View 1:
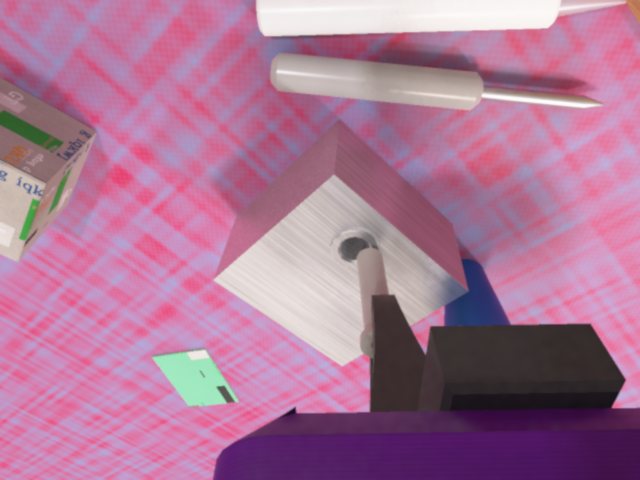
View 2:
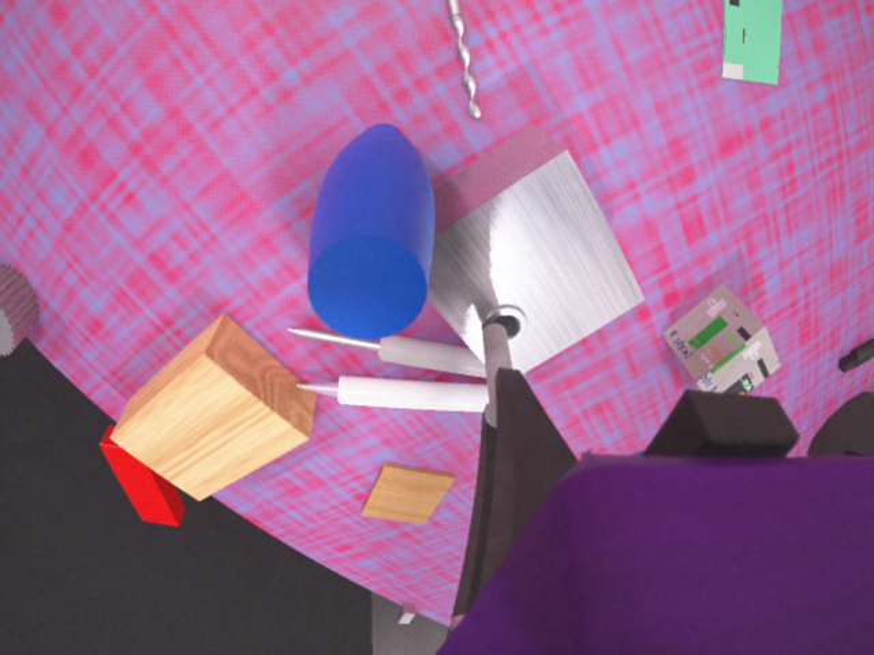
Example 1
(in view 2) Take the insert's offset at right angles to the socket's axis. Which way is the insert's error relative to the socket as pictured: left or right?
Left

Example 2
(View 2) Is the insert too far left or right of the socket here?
left

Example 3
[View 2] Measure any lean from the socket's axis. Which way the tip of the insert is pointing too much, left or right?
It points too much to the right.

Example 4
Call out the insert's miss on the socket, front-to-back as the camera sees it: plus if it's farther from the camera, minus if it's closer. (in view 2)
-2.0 mm

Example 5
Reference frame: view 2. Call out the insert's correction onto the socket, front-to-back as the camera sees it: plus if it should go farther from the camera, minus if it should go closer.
+2.0 mm

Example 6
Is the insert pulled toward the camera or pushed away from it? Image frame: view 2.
pulled
